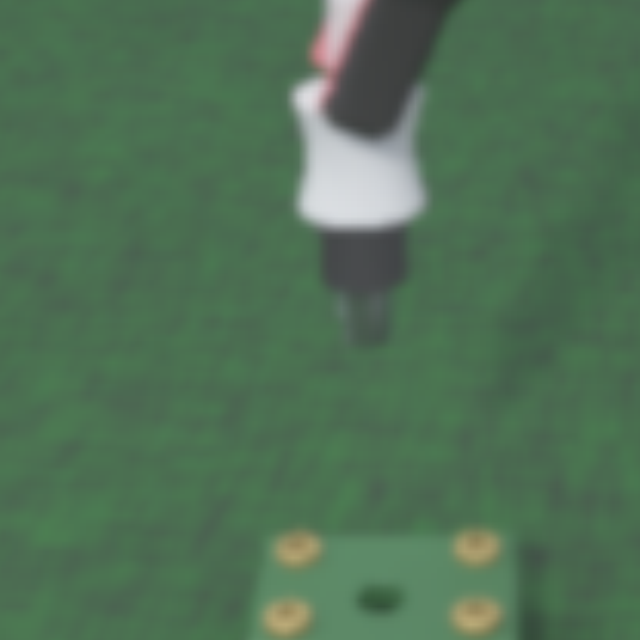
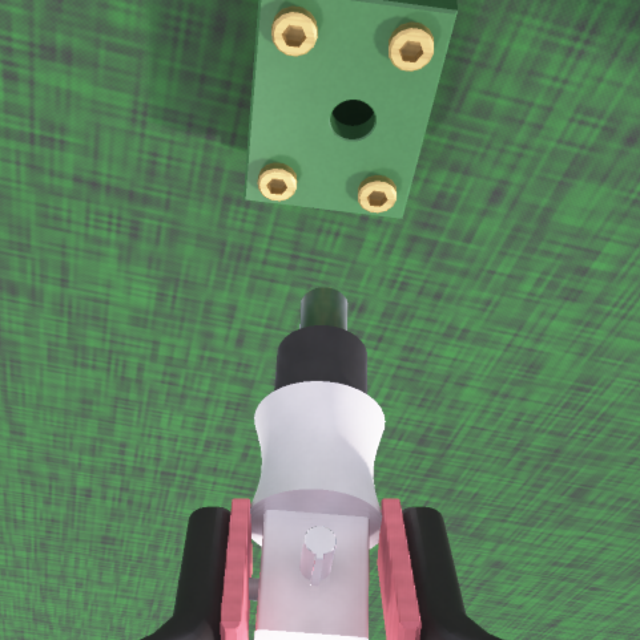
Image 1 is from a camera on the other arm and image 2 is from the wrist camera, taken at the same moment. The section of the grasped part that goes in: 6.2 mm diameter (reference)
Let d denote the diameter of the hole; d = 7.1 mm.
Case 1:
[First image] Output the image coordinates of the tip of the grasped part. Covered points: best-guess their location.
(367, 339)

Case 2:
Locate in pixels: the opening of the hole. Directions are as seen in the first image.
(381, 597)

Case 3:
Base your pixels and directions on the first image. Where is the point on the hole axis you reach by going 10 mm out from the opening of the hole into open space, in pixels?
(378, 539)

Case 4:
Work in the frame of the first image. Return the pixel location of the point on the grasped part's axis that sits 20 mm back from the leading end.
(362, 200)

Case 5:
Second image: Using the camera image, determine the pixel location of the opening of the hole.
(352, 120)

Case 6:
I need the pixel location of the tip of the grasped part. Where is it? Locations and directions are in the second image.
(324, 303)

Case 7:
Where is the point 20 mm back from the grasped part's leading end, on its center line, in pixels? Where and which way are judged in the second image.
(319, 423)

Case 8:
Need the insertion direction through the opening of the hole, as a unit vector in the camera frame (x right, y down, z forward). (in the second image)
[0.05, -0.83, 0.55]

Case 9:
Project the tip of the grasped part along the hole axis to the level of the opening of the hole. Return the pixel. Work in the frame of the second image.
(332, 119)

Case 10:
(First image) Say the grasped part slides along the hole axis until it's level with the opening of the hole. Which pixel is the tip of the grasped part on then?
(380, 584)

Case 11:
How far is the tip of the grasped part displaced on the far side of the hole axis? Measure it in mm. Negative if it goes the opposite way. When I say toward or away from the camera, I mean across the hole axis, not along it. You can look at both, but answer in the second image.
0

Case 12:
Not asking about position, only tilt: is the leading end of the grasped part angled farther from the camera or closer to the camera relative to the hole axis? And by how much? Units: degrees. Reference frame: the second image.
0 degrees
